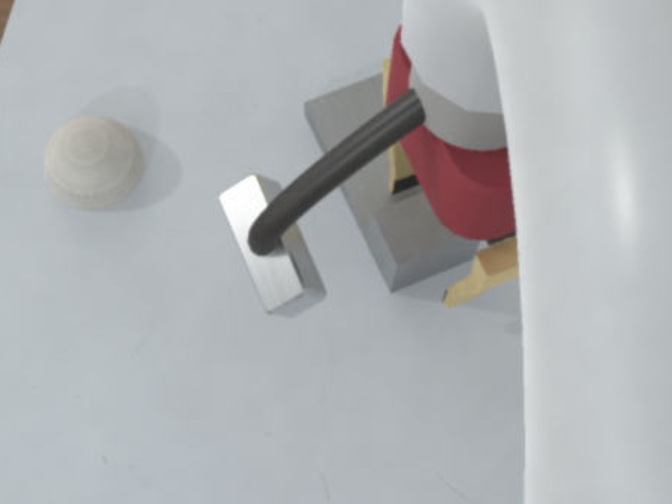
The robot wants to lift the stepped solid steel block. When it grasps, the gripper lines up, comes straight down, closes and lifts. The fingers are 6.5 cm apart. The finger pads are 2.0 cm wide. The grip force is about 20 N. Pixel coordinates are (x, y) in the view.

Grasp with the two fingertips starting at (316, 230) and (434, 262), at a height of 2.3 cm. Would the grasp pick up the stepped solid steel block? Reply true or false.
false
